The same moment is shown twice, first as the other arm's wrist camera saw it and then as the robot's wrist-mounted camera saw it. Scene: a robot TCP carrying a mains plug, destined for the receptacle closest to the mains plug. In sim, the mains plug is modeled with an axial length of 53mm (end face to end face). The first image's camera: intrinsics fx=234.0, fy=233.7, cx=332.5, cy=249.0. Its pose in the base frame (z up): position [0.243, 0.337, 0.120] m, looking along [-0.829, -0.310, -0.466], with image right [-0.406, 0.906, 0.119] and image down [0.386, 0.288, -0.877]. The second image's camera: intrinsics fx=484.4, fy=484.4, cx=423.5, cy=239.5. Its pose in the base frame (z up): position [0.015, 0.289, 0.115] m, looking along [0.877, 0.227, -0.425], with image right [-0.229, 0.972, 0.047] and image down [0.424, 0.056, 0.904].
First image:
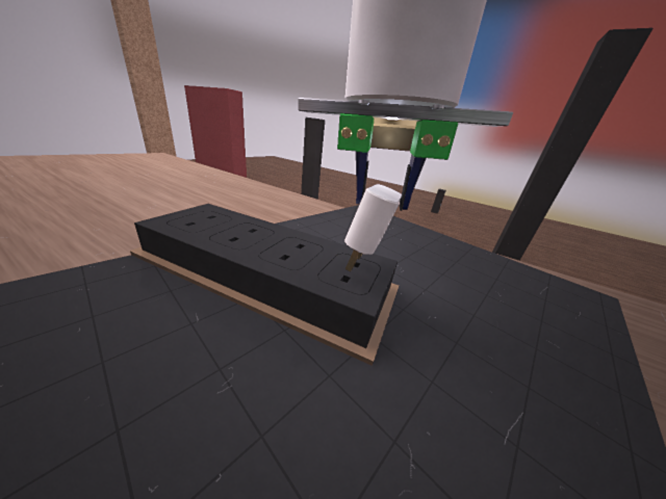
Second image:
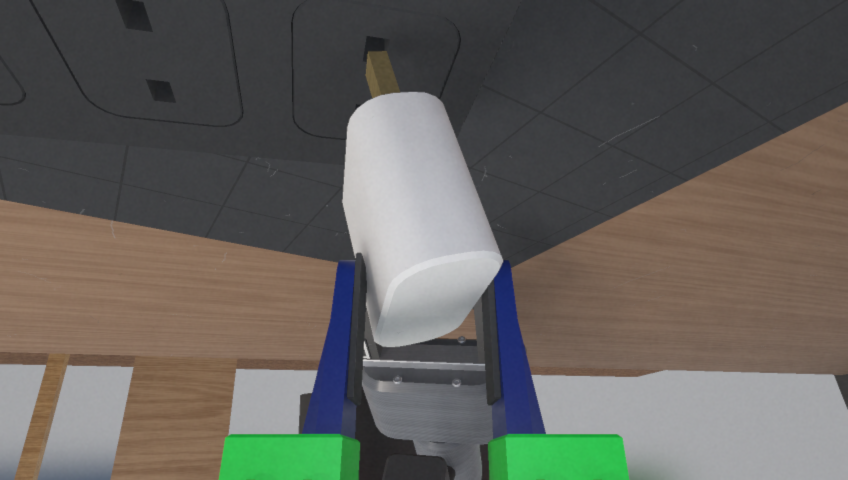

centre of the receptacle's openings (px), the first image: (351, 271)
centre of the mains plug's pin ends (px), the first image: (353, 262)
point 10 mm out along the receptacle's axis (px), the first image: (353, 259)
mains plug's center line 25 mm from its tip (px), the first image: (367, 232)
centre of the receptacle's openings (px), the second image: (369, 85)
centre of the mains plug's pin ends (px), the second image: (370, 99)
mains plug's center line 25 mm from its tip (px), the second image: (396, 186)
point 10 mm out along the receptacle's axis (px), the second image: (369, 118)
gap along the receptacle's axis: 6 mm
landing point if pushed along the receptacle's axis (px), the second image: (370, 79)
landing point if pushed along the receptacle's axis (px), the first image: (352, 270)
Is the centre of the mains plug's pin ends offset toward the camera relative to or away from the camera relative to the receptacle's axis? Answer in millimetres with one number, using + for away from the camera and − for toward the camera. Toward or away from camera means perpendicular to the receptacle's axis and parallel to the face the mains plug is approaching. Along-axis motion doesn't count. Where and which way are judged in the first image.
2
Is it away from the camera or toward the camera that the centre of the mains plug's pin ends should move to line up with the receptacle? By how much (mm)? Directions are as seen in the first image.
2 mm toward
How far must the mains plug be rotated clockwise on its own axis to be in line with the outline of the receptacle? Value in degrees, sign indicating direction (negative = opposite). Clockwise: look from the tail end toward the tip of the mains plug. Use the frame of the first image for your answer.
2
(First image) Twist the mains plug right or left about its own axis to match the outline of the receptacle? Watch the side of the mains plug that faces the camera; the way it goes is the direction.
left
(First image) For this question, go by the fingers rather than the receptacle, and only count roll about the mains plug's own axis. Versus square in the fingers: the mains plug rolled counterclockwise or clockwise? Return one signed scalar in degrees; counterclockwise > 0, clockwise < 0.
-11
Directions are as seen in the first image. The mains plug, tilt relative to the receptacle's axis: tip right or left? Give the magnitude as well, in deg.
13° left
